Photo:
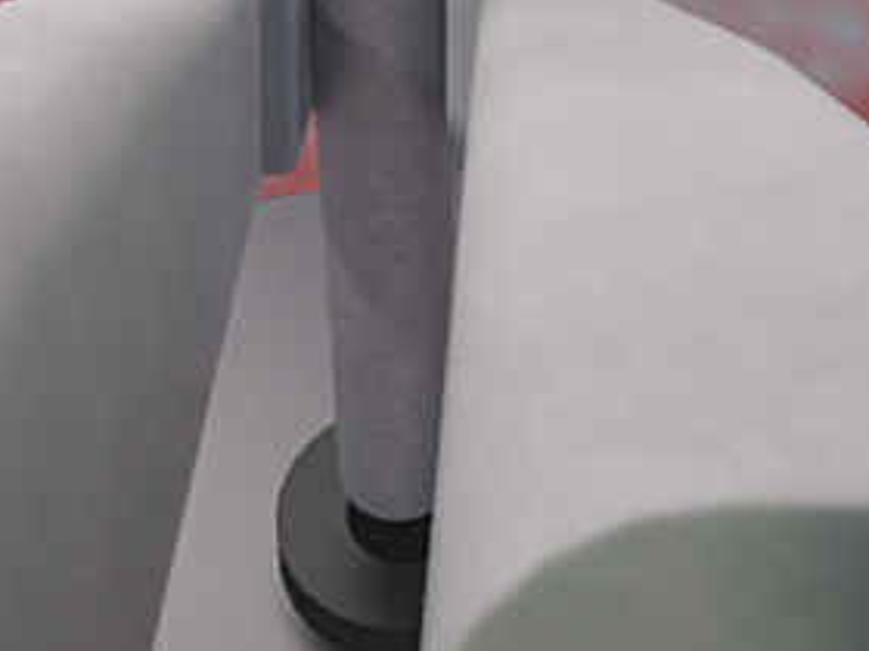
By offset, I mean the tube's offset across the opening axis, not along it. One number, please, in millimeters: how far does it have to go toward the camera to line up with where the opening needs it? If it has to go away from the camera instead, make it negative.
-0.9 mm
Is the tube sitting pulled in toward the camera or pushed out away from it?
Pulled in toward the camera, 0.9 mm.
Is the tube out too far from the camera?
No
